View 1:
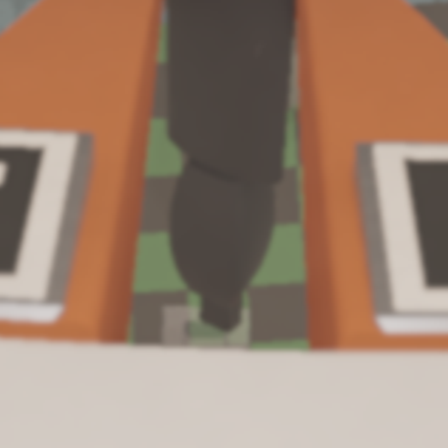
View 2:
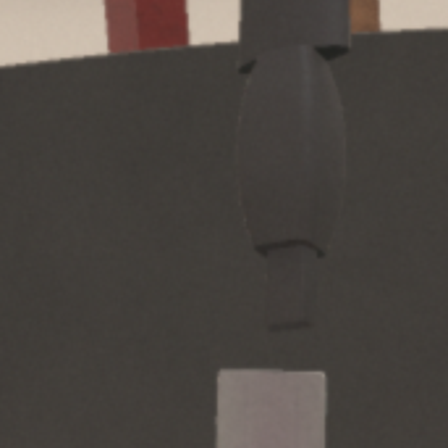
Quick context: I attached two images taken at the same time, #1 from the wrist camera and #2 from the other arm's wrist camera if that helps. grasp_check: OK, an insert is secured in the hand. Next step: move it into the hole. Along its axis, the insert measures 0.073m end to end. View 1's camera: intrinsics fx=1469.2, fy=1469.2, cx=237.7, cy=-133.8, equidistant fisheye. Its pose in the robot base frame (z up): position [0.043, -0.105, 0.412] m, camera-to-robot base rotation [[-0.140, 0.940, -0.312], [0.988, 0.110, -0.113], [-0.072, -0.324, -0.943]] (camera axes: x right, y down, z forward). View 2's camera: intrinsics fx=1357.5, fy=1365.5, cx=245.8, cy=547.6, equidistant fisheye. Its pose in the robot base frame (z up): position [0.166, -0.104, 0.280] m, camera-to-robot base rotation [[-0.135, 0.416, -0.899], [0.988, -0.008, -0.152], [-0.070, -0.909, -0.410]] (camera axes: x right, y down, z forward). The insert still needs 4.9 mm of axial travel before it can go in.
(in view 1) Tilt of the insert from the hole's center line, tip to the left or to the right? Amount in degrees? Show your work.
Tip at [218, 320]
30 mm back along its center line: [224, 148]
If it were straight, that would be at [224, 131]
The difference has a component of 0.2 px to the right
At about 10.32 px/mm, that's 0.2 / 10.32 = 0.0 mm
Its rear end leans asin(0.0 / 30) = 0° that way
=> 0°

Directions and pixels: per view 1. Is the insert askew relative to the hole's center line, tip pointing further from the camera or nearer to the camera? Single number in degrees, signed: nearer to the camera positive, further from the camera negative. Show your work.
If it were straight, the insert would be seen about 38° from end-on
It's seen about 34° from end-on
Its rear end leans 38 - 34 = 4° nearer to the camera, so its tip points further from the camera
=> -4

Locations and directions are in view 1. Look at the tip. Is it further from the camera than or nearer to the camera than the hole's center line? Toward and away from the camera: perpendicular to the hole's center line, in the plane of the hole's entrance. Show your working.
View 1: tip at [218, 320], hole at [205, 330]
View 2: tip at [288, 326], hole at [271, 382]
Let g be the gap along the axis, d the offset away from view 1's camera, and s the offset to the right in view 1
s ≈ 1.4 mm
In view 1 it looks 1.1 mm out along the axis: 0.61 g + 0.79 d - 0.01 s = 1.1
In view 2 it looks 5.4 mm out along the axis: 0.94 g - 0.33 d = 5.4
Solving: g = 4.9 mm, d = -2.4 mm
=> Nearer

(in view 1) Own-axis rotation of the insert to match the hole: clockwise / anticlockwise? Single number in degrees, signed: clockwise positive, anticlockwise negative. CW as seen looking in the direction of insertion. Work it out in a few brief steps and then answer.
Across its tip, its midline runs from [199, 311] to [238, 329]
Matched to the hole, that would run from [197, 319] to [240, 321]
So it's rolled about 27° clockwise
=> -27

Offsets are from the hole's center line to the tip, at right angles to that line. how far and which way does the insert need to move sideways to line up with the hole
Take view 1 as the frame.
1.4 mm left

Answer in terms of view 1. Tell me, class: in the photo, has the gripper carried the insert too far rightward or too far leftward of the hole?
It has carried it too far rightward.
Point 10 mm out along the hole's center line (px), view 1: [206, 275]
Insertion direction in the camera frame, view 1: [-0.03, 0.83, 0.56]
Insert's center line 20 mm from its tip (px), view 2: [291, 136]
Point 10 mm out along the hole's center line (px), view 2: [273, 286]
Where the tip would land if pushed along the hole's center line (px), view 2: [287, 374]
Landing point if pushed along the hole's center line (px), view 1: [218, 346]
